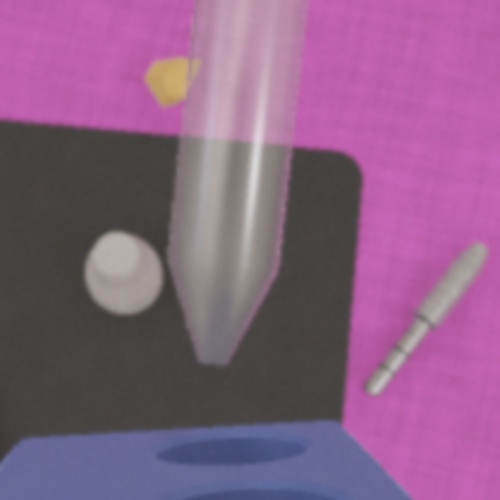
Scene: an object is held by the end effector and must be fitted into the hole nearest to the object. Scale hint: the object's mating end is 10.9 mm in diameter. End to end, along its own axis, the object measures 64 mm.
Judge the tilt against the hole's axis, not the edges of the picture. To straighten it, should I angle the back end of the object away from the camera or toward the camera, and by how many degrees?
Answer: Toward the camera, 4 degrees

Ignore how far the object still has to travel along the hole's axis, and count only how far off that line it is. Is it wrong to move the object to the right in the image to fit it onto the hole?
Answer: No

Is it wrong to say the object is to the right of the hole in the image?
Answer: Yes

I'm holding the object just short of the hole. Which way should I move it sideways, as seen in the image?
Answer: Right.

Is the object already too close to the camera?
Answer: No

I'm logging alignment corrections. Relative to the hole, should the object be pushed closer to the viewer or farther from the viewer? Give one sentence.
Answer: It should be pushed closer to the viewer.

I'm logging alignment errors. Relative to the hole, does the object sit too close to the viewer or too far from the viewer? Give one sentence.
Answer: It sits too far from the viewer.

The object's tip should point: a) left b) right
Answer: b
